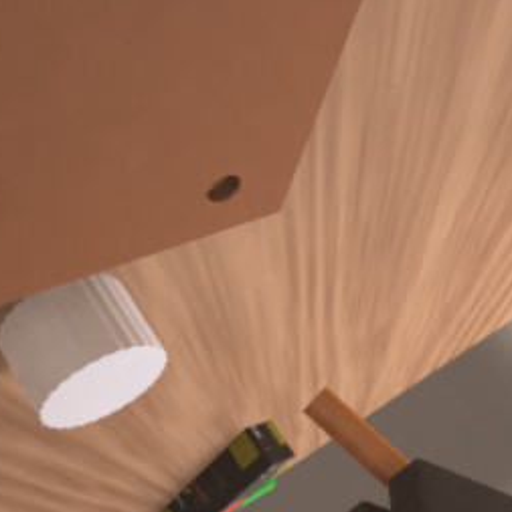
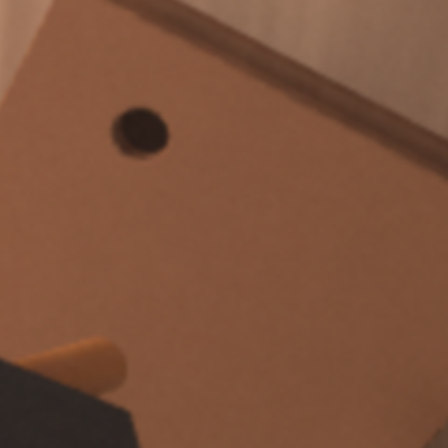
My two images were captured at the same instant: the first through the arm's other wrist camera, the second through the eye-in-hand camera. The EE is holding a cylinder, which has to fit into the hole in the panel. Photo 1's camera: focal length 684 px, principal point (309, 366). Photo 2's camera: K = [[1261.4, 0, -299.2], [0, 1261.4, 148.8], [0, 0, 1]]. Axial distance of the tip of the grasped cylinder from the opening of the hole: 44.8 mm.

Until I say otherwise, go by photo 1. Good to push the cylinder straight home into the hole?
Not yet. Swing the cylinder's tail end 12° left and 14° closer to the camera, pivoting on its tip. Shift the cylinder 8.2 mm right and 10.1 mm farther from the camera. Then push it straight in.
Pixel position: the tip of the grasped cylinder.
(314, 398)
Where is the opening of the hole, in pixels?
(223, 190)
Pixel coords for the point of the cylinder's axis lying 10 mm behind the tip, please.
(361, 442)
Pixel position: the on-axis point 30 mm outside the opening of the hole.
(314, 312)
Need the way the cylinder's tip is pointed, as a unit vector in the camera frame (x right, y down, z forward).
[-0.74, -0.67, 0.03]
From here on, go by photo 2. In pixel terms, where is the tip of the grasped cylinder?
(101, 365)
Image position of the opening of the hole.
(140, 134)
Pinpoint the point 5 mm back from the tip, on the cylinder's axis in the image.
(74, 374)
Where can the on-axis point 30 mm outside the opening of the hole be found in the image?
(60, 213)
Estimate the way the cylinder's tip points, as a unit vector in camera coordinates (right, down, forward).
[0.74, -0.05, 0.67]
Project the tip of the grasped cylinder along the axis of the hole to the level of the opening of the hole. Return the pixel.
(214, 212)
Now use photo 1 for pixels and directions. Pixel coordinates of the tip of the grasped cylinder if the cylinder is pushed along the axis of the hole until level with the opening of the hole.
(168, 191)
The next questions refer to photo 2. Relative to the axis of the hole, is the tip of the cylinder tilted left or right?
Right
